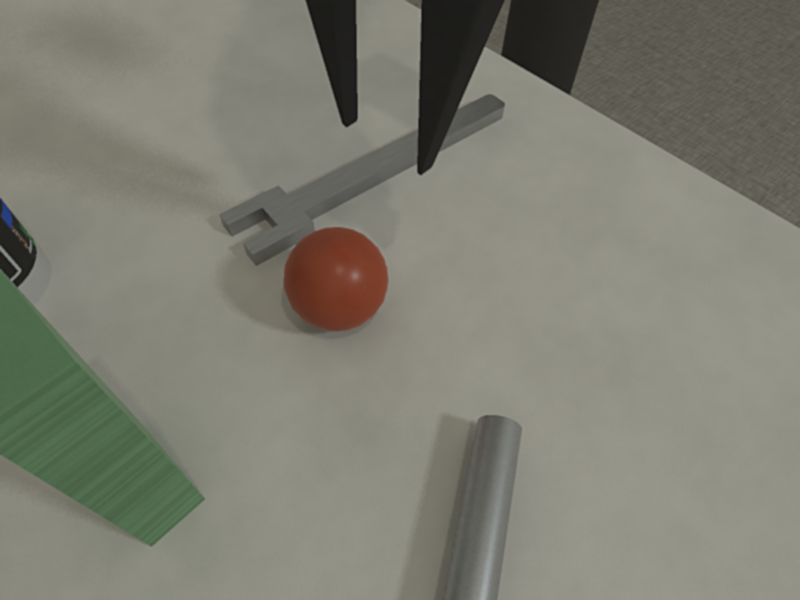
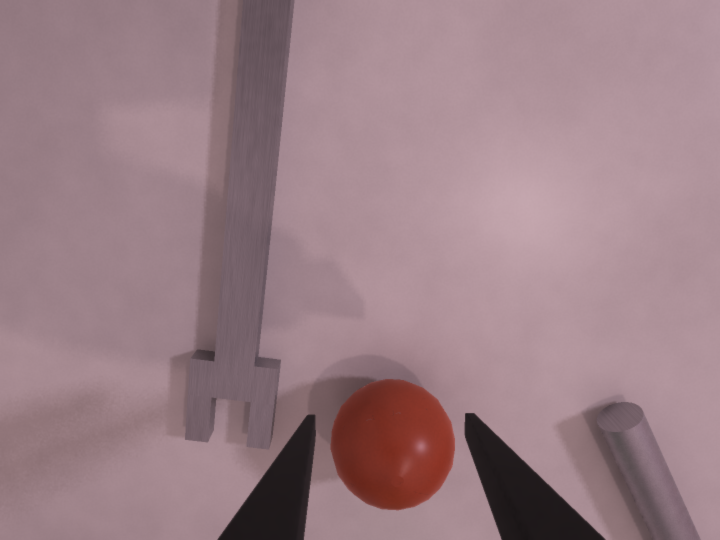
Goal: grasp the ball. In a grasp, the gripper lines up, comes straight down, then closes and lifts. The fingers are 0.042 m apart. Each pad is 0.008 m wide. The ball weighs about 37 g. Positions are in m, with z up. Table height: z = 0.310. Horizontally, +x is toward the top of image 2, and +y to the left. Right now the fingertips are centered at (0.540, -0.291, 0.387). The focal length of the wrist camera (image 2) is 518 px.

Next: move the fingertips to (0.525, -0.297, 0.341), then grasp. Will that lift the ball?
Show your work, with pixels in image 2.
Open fingertips: (342, 395) and (454, 393)
Their height above the table: 0.031 m
Way in: clear.
The fingers overlap it by 0.007 m from their tips.
They meet a corner or a slope.
That's too steep for friction to hold.
Answer: No.

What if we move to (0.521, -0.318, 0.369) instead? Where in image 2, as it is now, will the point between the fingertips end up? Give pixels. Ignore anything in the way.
(469, 446)

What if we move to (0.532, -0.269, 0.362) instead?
(318, 406)
